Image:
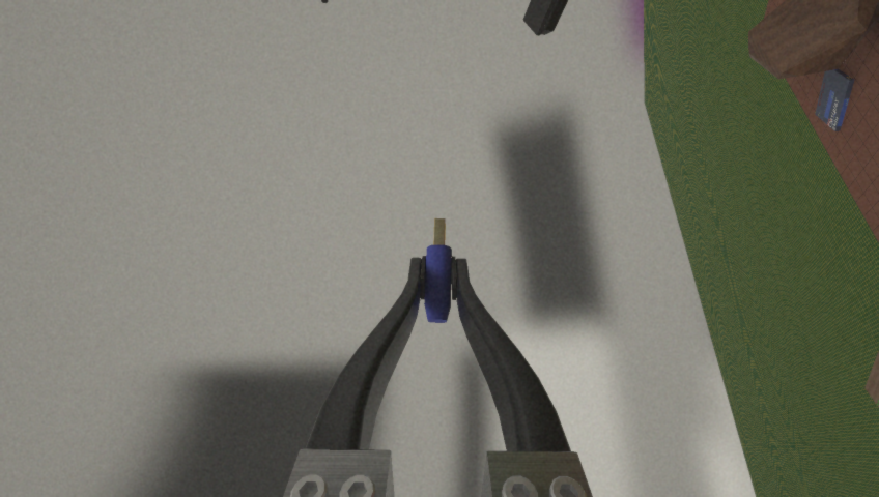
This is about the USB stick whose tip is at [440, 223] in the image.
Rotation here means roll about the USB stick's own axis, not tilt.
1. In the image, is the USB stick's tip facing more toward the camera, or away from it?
away
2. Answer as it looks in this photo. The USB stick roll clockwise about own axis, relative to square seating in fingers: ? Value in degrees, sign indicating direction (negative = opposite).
-3
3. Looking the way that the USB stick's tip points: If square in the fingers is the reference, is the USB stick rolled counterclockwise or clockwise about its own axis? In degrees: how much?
counterclockwise, 3 deg
